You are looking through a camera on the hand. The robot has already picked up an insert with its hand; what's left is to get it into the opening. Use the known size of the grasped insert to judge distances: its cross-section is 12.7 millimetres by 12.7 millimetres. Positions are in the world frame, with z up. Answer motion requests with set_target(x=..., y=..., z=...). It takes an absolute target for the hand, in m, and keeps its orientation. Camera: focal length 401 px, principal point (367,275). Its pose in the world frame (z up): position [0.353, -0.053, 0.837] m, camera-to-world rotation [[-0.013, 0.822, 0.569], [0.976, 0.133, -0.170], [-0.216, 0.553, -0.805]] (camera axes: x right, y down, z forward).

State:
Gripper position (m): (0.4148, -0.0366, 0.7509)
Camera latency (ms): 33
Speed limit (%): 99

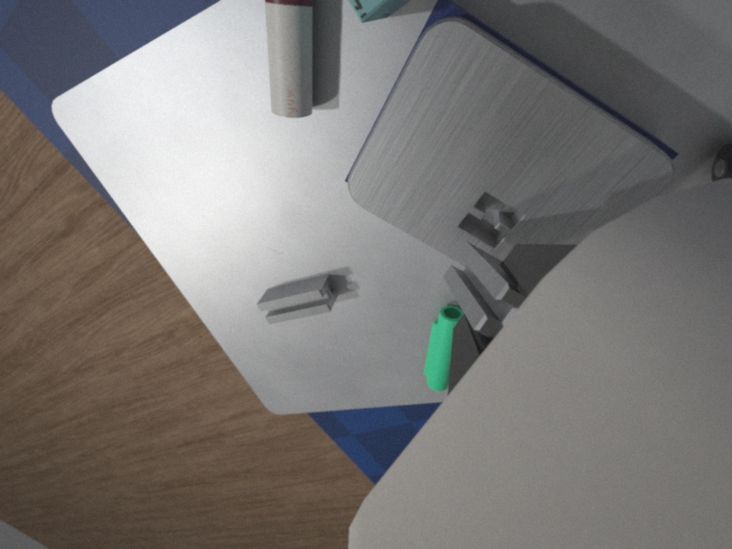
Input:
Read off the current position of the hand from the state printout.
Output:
(0.4148, -0.0366, 0.7509)

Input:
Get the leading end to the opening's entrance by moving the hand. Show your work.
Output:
Now at (0.4148, -0.0366, 0.7509)
Move by (-0.0100, 0.0041, -0.0123)
x: 0.4148 - 0.0100 = 0.4048
y: -0.0366 + 0.0041 = -0.0325
z: 0.7509 - 0.0123 = 0.7386
=> set_target(x=0.4048, y=-0.0325, z=0.7386)

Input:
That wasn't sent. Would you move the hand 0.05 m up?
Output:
set_target(x=0.4148, y=-0.0366, z=0.8009)
